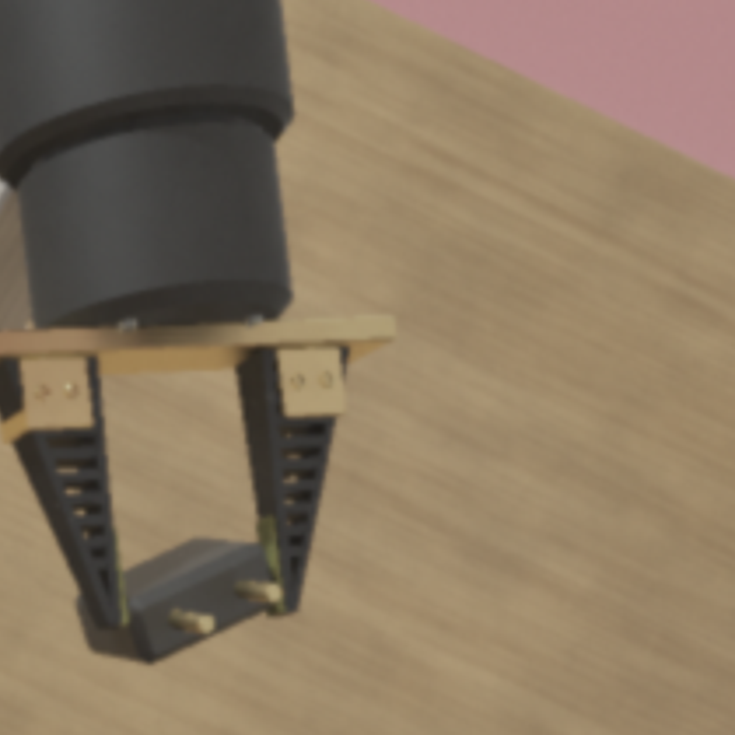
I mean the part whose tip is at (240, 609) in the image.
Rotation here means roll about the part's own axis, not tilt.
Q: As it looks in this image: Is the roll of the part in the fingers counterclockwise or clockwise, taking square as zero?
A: Counterclockwise
